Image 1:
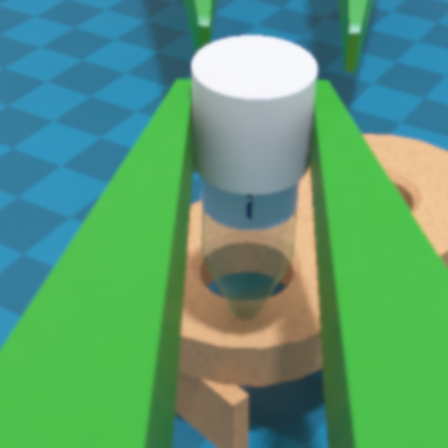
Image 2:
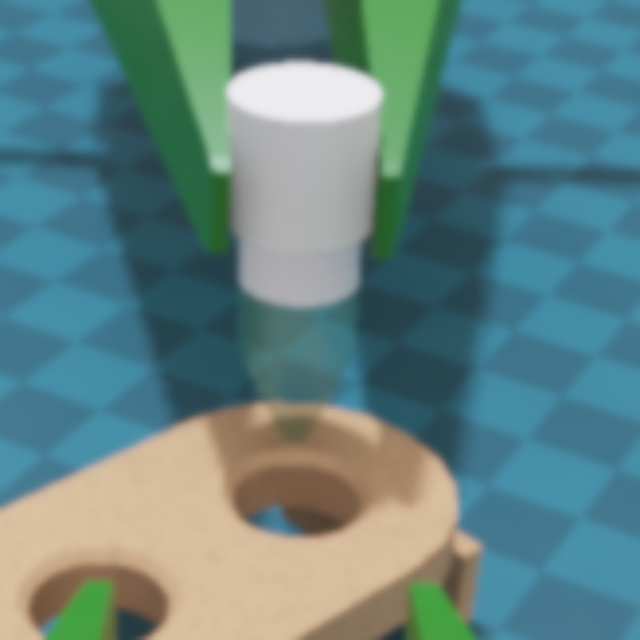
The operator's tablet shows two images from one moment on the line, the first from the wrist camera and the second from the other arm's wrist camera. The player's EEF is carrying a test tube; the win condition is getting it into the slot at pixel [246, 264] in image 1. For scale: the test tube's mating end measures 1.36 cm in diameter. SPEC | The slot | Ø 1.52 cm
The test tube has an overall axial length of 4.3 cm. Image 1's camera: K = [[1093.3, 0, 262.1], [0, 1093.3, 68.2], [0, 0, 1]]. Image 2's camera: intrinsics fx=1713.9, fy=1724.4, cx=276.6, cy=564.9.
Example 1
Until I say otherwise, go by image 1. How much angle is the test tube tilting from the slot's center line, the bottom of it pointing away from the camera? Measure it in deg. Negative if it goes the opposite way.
2.1
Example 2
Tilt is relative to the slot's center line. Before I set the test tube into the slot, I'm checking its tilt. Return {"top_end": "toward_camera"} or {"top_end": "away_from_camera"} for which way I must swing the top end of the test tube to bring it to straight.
{"top_end": "away_from_camera"}
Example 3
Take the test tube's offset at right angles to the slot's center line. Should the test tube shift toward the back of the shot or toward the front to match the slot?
Toward the back
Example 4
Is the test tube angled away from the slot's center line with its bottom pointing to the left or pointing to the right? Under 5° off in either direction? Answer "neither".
neither
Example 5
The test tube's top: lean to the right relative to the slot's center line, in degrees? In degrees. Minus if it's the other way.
1.4
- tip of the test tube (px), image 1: (245, 312)
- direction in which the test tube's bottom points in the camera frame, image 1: [-0.04, 0.87, 0.50]
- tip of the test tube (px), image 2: (294, 434)
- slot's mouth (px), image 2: (296, 492)
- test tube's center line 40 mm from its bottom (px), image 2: (303, 117)
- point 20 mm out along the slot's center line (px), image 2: (306, 343)
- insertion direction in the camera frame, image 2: [-0.05, 0.79, 0.61]
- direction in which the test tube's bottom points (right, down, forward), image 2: [-0.02, 0.81, 0.58]
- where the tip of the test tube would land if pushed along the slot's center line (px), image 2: (294, 436)
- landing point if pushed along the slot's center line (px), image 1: (245, 313)
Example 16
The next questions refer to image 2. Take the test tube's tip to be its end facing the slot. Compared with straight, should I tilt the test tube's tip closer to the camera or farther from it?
Farther from the camera.
